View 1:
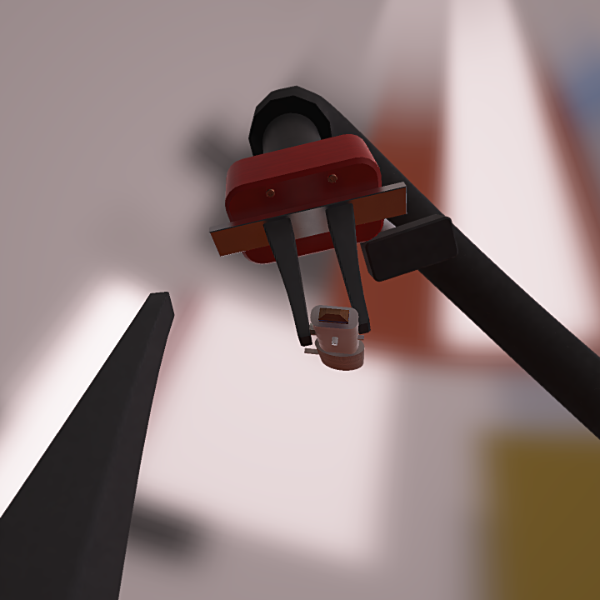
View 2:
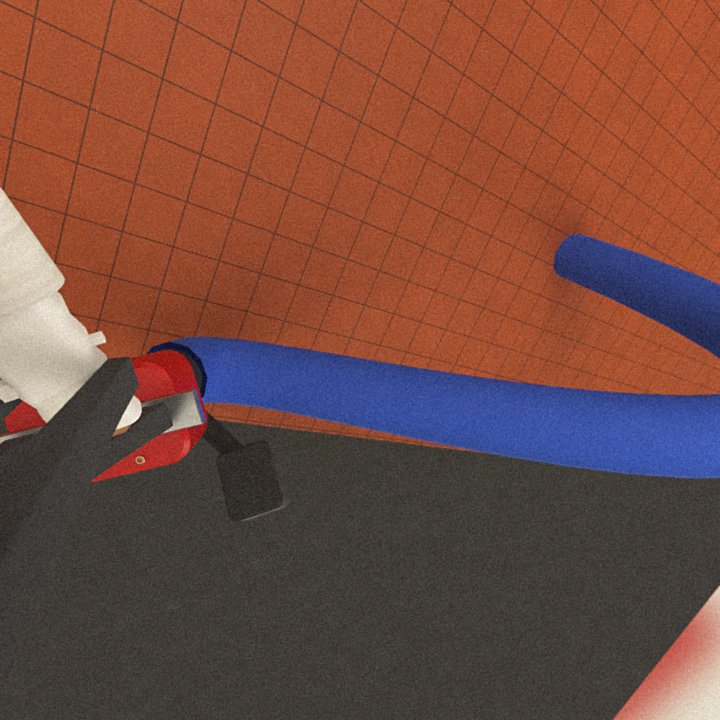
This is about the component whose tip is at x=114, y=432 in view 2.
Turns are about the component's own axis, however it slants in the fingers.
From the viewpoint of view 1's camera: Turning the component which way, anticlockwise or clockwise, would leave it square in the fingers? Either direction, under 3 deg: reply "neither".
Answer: Anticlockwise
